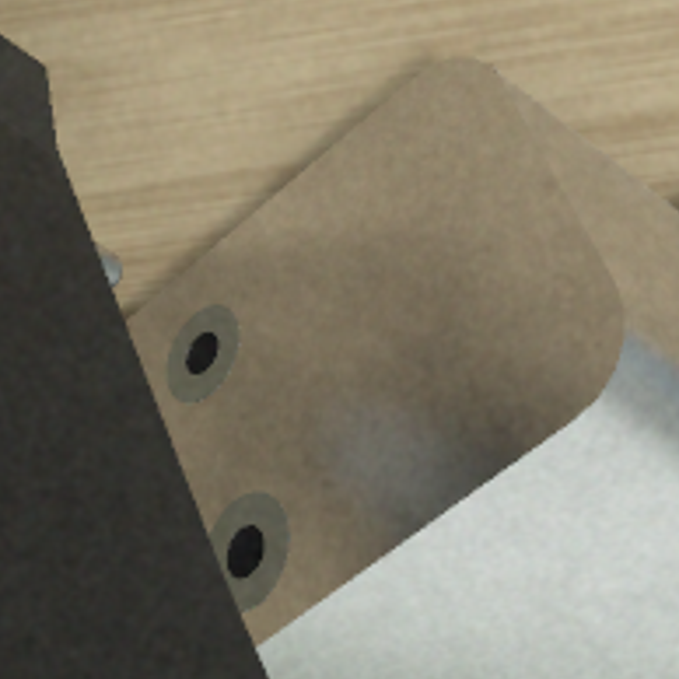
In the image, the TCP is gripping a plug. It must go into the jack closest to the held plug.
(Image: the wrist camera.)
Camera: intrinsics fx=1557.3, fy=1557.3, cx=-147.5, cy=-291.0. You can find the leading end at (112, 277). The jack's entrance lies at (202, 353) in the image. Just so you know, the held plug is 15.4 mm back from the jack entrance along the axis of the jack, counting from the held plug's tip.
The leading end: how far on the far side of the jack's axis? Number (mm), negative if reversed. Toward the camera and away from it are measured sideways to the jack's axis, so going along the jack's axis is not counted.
-3.4
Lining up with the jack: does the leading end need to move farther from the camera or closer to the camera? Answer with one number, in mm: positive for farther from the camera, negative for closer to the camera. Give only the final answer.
3.4
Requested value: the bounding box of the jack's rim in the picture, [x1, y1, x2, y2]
[186, 331, 218, 375]
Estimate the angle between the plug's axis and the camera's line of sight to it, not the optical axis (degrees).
58.3°
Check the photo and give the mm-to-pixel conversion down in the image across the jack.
10.0
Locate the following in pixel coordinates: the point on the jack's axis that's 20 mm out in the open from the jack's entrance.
(56, 255)
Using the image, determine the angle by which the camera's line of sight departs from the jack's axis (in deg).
54.7°
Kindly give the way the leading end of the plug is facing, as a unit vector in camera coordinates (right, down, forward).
[0.78, 0.58, 0.22]
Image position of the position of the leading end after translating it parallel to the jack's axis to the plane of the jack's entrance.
(226, 353)
